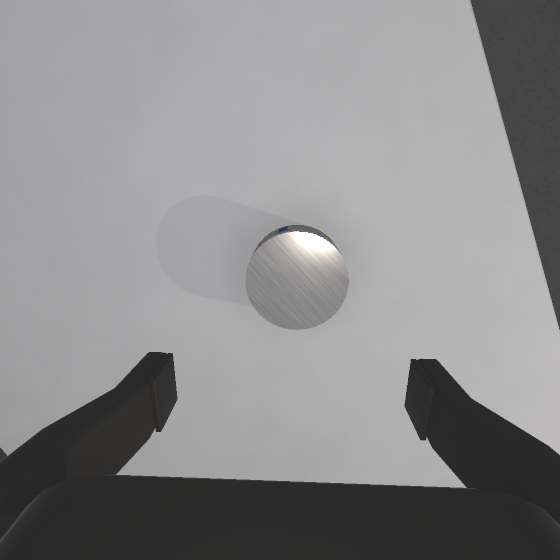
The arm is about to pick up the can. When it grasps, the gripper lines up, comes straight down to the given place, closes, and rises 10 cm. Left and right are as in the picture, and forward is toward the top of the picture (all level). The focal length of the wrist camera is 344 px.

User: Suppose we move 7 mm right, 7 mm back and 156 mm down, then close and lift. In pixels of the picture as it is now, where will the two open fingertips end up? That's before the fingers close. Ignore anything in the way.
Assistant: [242, 280] and [356, 282]

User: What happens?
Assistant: It's held firmly, and lifts cleanly.

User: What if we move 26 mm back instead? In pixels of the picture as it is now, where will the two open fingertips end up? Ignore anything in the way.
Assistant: [181, 426] and [400, 433]

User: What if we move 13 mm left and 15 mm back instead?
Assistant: [150, 405] and [373, 411]

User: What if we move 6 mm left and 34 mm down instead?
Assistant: [186, 338] and [374, 343]

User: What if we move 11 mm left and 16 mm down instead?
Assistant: [164, 356] and [372, 361]

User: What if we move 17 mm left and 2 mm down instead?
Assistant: [138, 373] and [365, 379]

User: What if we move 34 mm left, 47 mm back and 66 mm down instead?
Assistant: [163, 380] and [313, 384]

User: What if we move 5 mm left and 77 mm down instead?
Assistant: [207, 307] and [361, 310]

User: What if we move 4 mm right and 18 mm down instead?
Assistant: [196, 355] and [404, 360]
